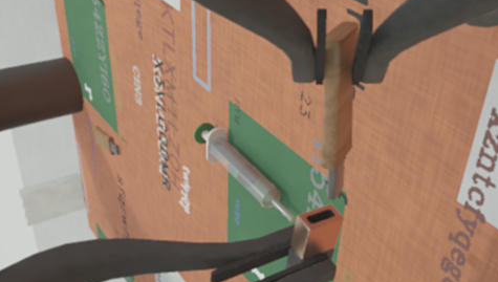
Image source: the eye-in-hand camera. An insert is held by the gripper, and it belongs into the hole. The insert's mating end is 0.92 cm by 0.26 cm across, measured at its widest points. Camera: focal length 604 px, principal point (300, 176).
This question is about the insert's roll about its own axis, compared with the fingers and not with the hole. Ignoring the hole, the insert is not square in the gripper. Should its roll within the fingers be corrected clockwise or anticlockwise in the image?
Anticlockwise

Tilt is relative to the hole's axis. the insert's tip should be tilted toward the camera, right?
no

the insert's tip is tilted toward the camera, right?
yes

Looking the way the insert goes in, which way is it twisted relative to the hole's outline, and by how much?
Counterclockwise, 34°

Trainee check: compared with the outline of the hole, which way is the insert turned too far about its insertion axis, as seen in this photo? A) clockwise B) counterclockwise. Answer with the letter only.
B

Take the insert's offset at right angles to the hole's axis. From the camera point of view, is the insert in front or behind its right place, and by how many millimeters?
In front, 3 mm

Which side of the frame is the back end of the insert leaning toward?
Left

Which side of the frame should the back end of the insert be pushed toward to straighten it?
Right
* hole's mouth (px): (320, 216)
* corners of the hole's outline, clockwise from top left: (305, 217), (330, 208), (336, 215), (311, 224)
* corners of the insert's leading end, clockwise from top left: (336, 184), (343, 186), (334, 200), (326, 198)
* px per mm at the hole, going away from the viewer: 2.1
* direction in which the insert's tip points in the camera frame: [0.00, 0.86, 0.52]
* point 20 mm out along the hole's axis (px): (332, 170)
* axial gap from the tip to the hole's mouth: 14 mm
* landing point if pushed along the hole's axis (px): (326, 223)
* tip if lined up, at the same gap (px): (329, 185)
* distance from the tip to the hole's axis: 4 mm
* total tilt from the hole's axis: 13°
